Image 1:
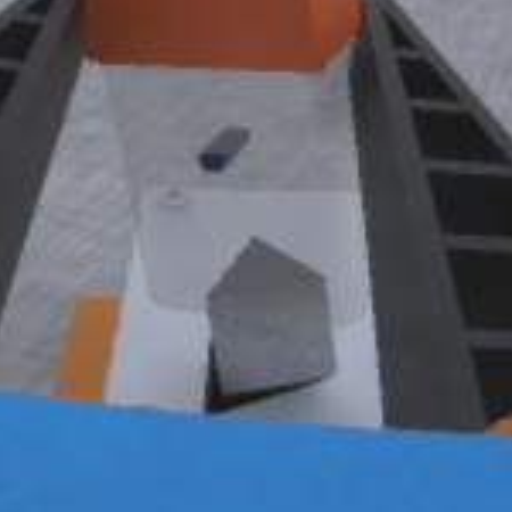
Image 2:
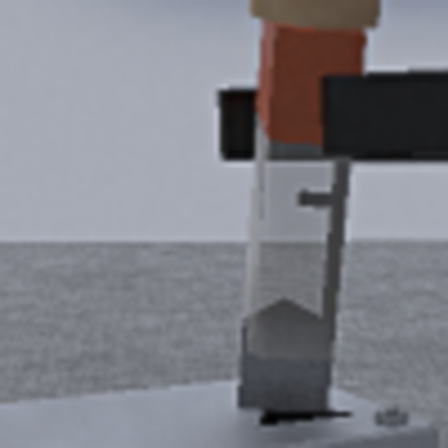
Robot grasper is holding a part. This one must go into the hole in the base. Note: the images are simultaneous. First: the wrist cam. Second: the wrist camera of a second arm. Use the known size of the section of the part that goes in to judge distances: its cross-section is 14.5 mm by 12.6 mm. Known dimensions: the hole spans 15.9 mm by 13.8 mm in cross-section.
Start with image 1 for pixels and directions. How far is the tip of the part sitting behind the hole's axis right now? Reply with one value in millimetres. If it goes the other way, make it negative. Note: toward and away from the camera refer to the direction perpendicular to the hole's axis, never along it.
0.6

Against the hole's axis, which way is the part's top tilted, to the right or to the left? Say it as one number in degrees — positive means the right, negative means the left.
-9

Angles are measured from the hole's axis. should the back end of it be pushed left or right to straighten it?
right

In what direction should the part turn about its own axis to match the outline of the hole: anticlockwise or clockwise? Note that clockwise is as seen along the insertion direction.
anticlockwise
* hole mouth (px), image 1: (247, 377)
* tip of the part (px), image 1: (277, 367)
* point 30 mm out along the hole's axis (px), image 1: (251, 171)
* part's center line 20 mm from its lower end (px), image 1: (255, 235)
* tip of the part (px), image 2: (280, 402)
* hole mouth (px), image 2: (294, 413)
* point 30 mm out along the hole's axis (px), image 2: (295, 226)
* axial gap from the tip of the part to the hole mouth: 1.2 mm
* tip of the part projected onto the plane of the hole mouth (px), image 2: (280, 409)
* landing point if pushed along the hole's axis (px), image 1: (276, 374)

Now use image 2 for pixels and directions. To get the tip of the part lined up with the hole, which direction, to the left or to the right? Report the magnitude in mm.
2.2 mm right

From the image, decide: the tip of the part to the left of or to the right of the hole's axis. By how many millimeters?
2.2 mm left
